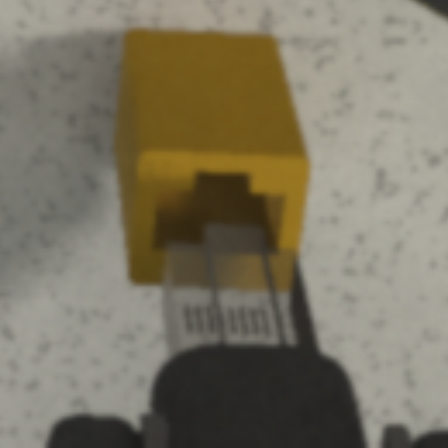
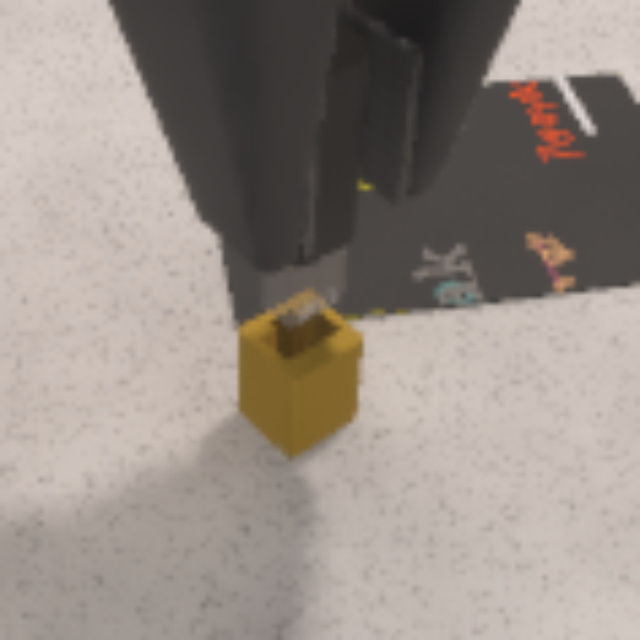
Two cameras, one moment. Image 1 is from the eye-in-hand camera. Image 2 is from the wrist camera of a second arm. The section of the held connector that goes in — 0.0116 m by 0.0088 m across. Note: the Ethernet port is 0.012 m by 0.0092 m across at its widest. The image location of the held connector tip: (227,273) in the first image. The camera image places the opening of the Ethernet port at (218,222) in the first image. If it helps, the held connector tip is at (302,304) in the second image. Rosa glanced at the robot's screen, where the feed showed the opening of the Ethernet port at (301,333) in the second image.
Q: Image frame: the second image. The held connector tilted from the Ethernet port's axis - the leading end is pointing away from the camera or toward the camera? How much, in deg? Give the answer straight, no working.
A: away, 0.2°

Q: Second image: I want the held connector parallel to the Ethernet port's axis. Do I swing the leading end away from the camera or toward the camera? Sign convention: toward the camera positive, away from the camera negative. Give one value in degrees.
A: 0.2

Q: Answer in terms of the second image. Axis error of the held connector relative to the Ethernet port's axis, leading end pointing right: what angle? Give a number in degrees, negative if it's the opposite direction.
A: -0.1

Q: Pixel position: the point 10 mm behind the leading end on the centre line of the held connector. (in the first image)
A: (242,352)

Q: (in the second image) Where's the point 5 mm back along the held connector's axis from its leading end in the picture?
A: (303,282)

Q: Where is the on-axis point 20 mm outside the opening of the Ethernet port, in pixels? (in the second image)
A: (305,245)

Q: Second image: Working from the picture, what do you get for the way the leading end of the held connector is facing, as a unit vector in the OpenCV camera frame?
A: [0.01, 0.79, 0.62]

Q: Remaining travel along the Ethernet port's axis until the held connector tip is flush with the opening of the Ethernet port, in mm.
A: 7.0 mm

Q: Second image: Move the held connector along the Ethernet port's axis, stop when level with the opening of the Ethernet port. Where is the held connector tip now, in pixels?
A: (301,333)

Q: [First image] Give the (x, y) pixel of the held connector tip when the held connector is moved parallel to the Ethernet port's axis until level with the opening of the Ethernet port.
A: (218,223)
